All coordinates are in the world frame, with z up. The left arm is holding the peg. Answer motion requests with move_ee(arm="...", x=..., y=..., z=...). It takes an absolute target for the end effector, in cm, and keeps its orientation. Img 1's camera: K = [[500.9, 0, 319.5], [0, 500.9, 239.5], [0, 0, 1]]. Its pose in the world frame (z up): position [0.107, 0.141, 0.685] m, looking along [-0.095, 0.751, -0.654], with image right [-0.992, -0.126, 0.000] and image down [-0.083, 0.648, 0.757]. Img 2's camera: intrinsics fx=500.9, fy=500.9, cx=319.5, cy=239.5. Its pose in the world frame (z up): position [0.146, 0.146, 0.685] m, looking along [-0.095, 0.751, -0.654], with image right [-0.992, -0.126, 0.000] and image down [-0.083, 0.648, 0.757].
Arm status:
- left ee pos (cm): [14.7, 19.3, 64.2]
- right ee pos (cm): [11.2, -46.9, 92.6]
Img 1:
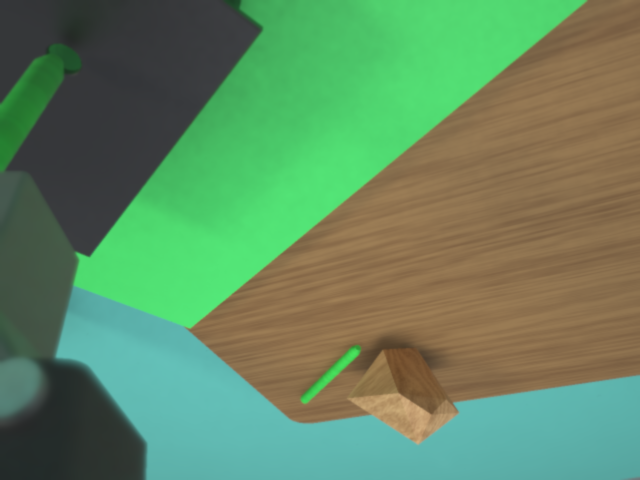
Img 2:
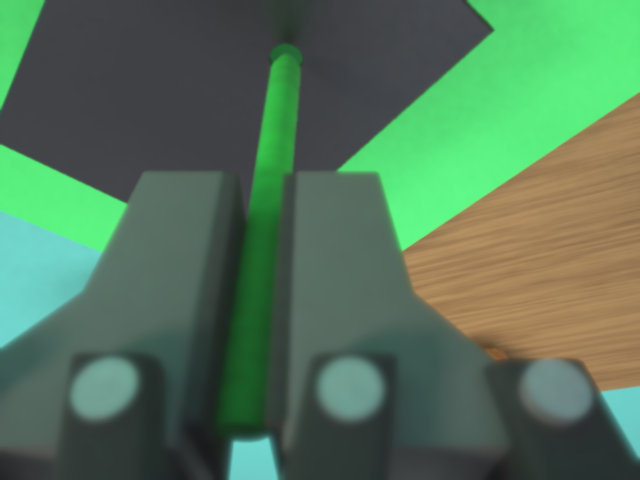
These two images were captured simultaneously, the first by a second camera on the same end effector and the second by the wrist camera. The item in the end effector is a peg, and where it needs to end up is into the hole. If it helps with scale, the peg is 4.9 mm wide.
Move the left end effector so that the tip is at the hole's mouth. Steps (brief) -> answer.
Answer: Now at [14.7, 19.3, 64.2]
Move by [0.0, 0.2, -0.4]
x: 14.7 + 0.0 = 14.7
y: 19.3 + 0.2 = 19.5
z: 64.2 - 0.4 = 63.8
Final answer: move_ee(arm="left", x=14.7, y=19.5, z=63.8)
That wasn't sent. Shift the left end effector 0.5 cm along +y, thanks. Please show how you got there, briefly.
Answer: Now at [14.7, 19.3, 64.2]
Move by [0.0, 0.5, 0.0]
x: 14.7 + 0.0 = 14.7
y: 19.3 + 0.5 = 19.8
z: 64.2 + 0.0 = 64.2
Final answer: move_ee(arm="left", x=14.7, y=19.8, z=64.2)
